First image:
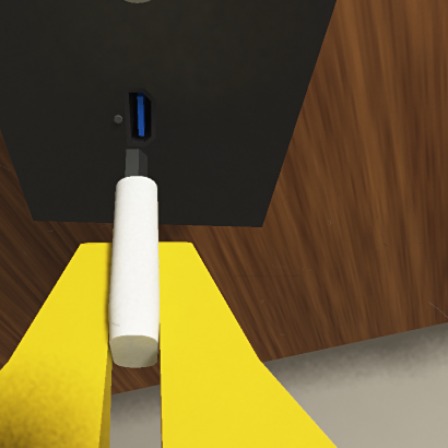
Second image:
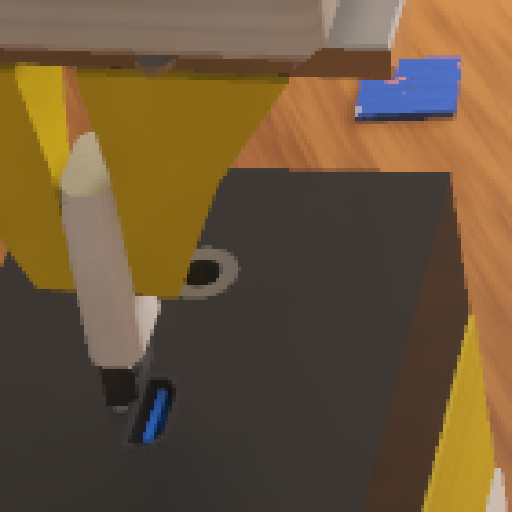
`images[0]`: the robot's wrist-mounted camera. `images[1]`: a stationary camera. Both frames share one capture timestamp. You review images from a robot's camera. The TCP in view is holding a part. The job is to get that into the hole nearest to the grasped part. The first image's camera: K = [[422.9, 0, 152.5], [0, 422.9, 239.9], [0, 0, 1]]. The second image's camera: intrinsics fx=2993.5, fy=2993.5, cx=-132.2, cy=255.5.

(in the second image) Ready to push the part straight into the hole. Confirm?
No. Swing the part's tail end 2 deg to the left, pivoting on its tip. Shift the part 2.0 mm to the right and 4.5 mm further from the camera. Then slide it straight in.
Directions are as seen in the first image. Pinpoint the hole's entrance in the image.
(140, 119)
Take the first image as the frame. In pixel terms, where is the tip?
(137, 171)
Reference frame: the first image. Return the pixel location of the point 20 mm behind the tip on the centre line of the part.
(136, 242)
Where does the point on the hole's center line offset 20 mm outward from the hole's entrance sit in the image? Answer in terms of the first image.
(135, 179)
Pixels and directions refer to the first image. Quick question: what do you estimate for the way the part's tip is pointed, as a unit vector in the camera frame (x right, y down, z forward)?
[-0.01, -0.81, 0.59]
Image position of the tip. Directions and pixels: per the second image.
(132, 375)
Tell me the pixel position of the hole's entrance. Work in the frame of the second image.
(154, 411)
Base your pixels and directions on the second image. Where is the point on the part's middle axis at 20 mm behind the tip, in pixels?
(114, 279)
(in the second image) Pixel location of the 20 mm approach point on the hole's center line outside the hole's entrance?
(132, 317)
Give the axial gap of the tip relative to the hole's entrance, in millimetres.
12.5
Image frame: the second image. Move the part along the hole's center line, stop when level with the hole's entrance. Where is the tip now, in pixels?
(146, 433)
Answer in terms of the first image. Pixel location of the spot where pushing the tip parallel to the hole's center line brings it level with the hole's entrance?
(140, 135)
